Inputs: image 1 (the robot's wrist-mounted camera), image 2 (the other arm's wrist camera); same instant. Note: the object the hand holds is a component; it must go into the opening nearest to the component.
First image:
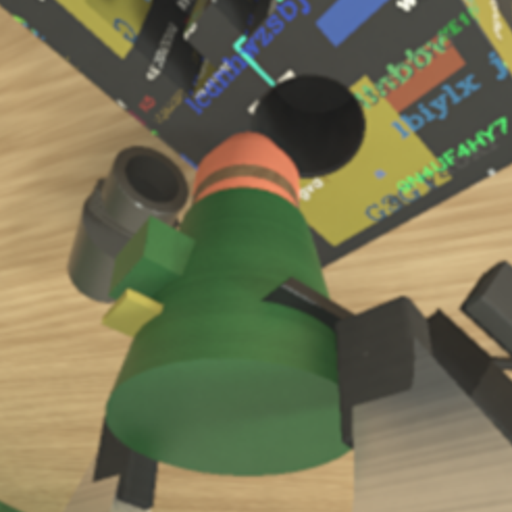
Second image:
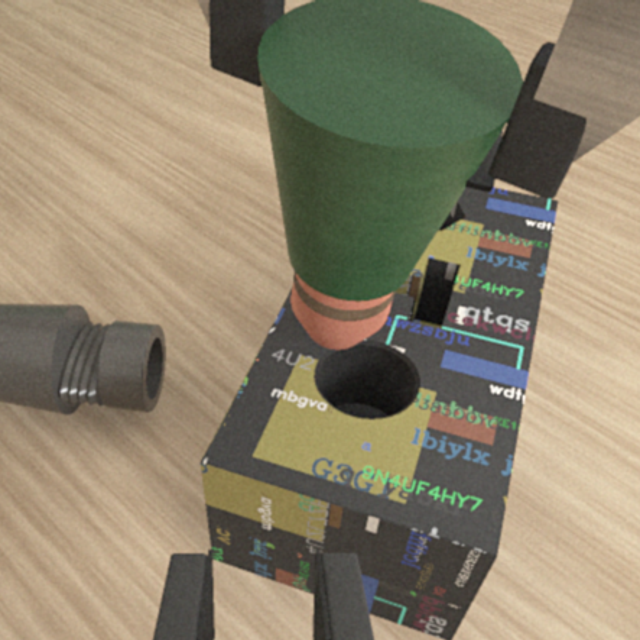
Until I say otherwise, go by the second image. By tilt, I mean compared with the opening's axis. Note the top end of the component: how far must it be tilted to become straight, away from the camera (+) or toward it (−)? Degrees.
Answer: 6°
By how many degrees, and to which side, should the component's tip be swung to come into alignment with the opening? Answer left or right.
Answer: 4 degrees, right
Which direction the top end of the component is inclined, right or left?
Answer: It is inclined to the right.
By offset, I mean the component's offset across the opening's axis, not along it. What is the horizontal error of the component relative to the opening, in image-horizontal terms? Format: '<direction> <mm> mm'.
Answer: left 9.3 mm
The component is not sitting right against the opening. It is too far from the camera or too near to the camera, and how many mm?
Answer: Too far from the camera, by 8.6 mm.
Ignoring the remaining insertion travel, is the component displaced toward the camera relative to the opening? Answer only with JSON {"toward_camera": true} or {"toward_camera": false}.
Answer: {"toward_camera": false}
